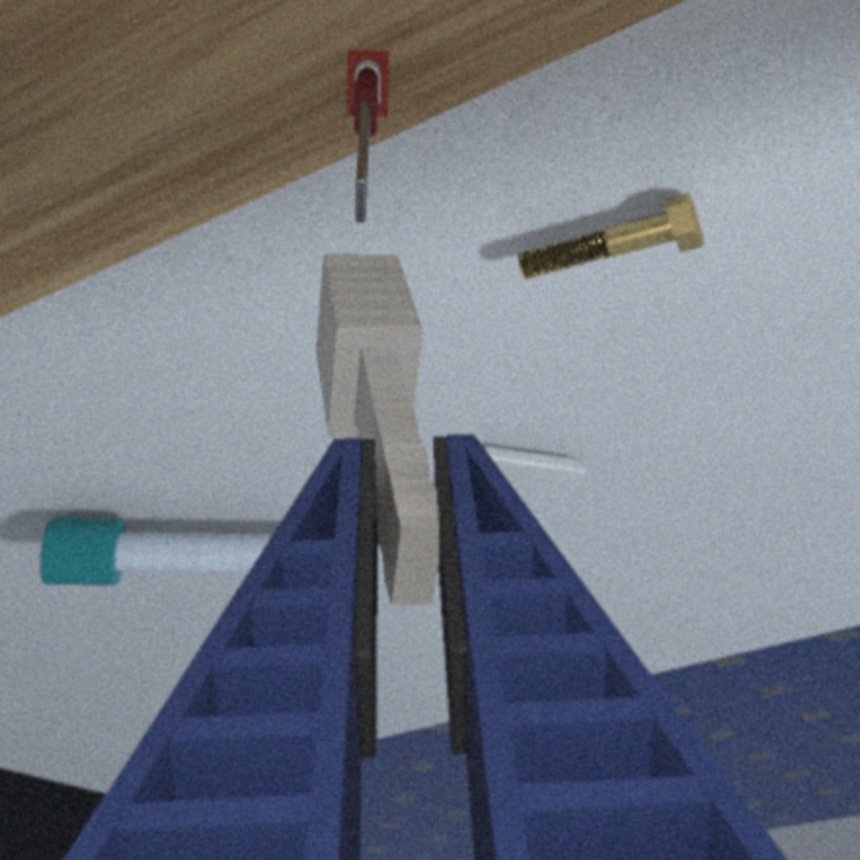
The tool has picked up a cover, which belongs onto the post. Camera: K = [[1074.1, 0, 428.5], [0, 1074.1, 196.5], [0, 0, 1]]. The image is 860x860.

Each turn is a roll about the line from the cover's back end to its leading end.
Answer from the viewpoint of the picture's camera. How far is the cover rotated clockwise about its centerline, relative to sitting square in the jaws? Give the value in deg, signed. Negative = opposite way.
7
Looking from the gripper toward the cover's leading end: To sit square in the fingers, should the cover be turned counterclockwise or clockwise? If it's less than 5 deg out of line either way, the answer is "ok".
counterclockwise
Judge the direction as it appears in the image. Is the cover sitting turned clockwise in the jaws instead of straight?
yes
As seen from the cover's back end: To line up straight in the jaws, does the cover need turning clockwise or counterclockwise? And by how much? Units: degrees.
counterclockwise, 7 deg
